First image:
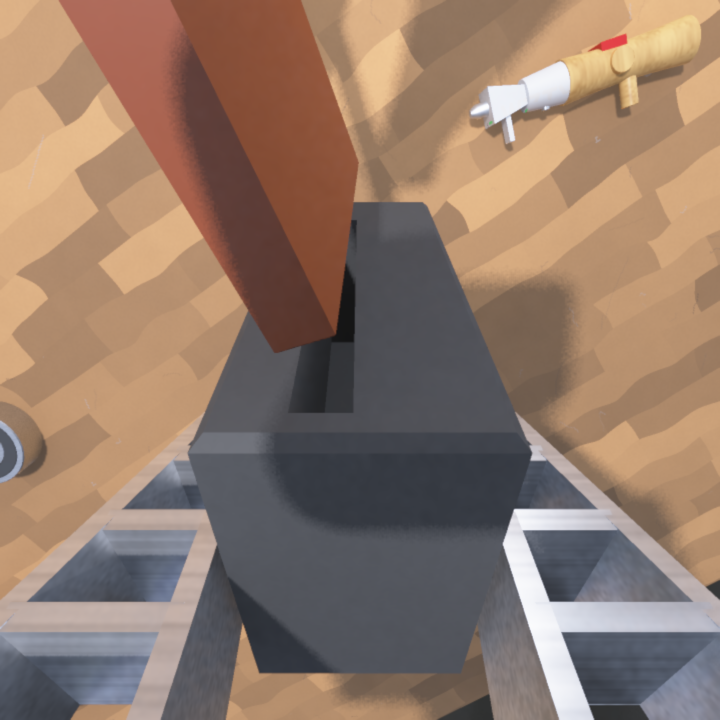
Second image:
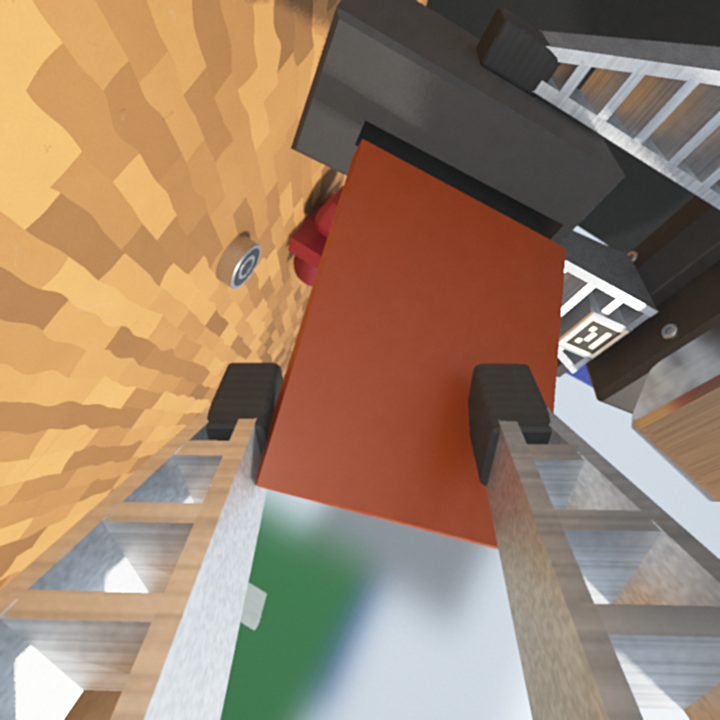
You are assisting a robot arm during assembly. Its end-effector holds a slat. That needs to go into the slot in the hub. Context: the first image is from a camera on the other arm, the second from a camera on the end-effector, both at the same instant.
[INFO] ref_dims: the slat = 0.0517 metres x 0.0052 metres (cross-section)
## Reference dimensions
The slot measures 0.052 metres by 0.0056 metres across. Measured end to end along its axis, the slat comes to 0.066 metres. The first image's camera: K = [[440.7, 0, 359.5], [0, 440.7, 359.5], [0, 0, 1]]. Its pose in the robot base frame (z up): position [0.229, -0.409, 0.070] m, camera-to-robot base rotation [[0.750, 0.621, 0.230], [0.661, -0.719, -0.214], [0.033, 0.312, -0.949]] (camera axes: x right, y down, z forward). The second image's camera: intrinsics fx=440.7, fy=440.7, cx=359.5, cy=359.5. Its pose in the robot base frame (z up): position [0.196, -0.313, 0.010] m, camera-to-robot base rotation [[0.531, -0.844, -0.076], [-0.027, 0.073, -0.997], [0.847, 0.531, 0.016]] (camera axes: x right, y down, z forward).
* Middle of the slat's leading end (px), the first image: (332, 224)
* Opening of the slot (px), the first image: (334, 281)
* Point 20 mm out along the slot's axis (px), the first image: (328, 111)
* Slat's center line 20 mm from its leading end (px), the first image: (253, 37)
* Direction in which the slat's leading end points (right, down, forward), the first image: [0.36, 0.75, 0.56]
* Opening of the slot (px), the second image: (463, 186)
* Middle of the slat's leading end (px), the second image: (465, 204)
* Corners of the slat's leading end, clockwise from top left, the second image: (362, 138), (566, 247), (548, 258), (352, 156)
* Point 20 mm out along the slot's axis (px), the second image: (468, 236)
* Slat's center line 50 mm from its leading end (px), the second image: (425, 427)
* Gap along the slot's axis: 7.7 mm
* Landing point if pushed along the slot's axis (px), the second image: (463, 186)
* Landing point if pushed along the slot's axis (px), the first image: (334, 281)
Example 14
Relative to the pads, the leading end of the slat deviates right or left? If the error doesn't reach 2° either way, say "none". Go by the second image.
Right
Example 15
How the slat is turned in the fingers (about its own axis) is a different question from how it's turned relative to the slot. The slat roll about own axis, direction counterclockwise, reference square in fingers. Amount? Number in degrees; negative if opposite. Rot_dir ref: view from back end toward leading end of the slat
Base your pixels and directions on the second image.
-25
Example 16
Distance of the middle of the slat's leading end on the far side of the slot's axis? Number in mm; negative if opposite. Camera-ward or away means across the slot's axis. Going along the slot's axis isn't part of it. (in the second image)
0.0
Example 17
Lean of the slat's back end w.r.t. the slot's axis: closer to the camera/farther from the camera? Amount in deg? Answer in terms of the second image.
Farther, 17°
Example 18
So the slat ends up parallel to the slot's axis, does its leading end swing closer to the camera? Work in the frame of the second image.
No
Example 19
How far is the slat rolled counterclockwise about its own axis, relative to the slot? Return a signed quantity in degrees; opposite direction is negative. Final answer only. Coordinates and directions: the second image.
-2
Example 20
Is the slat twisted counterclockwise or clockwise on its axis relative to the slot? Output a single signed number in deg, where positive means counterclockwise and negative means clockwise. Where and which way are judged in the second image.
-2
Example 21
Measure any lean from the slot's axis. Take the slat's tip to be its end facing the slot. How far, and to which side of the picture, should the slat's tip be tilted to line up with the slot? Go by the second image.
12° to the left
